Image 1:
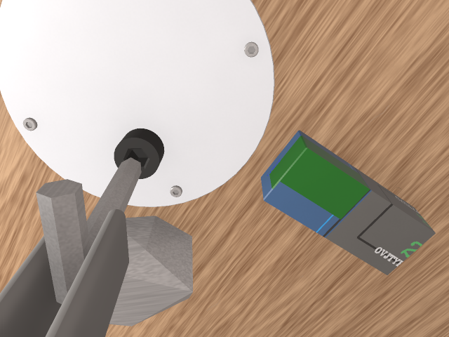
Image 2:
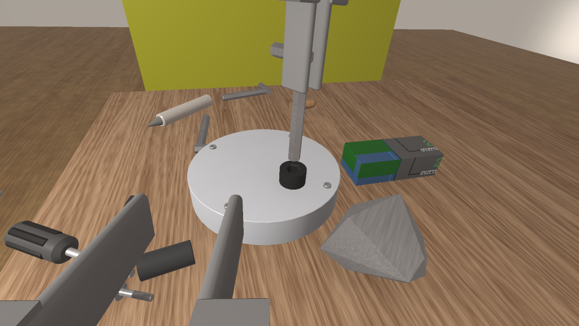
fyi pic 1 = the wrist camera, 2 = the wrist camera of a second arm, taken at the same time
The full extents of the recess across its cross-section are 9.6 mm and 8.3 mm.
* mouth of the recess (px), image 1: (136,158)
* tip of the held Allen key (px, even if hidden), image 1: (131,167)
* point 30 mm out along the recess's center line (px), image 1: (115,193)
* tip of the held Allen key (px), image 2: (294,159)
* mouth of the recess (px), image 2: (293,168)
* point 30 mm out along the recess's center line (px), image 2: (296,132)
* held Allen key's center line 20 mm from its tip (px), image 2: (296,133)
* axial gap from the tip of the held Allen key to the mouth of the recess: 8 mm
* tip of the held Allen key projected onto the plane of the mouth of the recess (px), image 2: (293,168)
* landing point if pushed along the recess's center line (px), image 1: (136,158)
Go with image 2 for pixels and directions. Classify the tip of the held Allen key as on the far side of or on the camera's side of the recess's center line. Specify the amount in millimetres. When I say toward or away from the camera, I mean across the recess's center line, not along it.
0 mm
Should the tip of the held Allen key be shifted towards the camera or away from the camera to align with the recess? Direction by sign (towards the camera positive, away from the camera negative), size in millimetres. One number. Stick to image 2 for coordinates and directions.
0
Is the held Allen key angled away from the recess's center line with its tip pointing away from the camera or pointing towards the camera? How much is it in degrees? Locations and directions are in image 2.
5.2 degrees towards
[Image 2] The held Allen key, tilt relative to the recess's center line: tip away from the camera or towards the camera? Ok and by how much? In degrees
5.2 degrees towards
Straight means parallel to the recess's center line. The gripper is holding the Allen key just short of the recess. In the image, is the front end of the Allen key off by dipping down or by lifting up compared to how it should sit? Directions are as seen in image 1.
down
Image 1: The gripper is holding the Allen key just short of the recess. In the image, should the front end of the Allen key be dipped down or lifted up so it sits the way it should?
up
